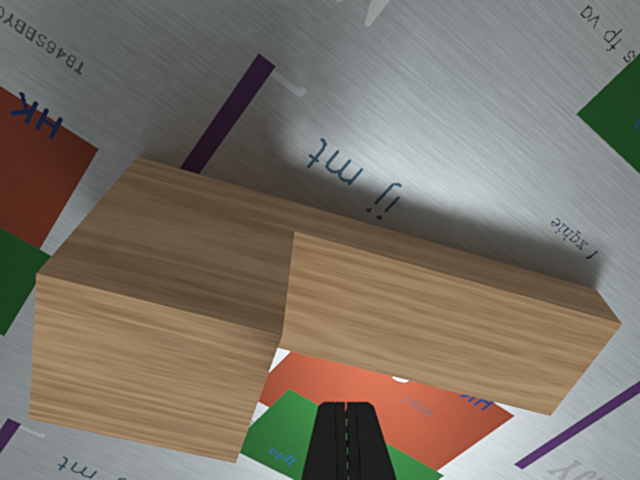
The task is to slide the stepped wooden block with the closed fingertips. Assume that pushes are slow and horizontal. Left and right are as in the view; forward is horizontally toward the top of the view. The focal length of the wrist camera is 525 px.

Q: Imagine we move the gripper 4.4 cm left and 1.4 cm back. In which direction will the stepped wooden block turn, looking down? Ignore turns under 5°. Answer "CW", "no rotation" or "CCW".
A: CW
